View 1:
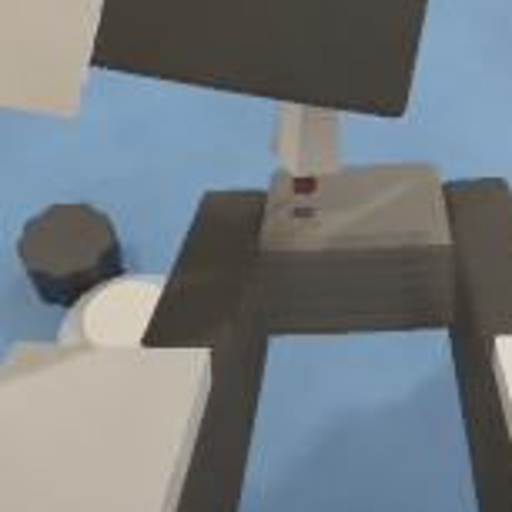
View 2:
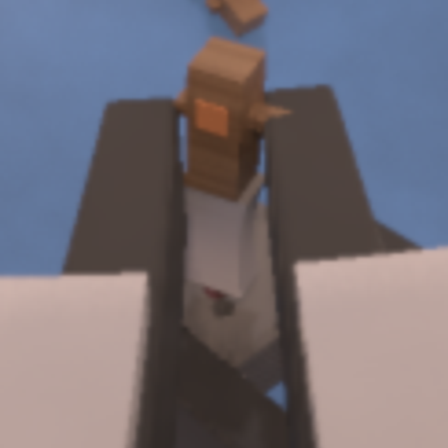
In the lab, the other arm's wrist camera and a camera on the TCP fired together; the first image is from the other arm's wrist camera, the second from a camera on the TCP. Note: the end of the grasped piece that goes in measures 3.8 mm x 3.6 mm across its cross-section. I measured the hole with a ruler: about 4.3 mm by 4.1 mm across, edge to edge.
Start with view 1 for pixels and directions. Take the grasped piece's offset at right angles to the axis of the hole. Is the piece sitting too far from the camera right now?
Yes
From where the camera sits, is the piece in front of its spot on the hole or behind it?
behind
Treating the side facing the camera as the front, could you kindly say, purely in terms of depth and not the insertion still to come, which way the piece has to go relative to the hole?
Toward the front
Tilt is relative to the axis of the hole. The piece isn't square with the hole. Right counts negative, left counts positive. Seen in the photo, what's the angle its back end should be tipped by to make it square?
6°
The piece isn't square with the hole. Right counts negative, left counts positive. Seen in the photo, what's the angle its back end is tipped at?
-6°
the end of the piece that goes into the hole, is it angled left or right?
left
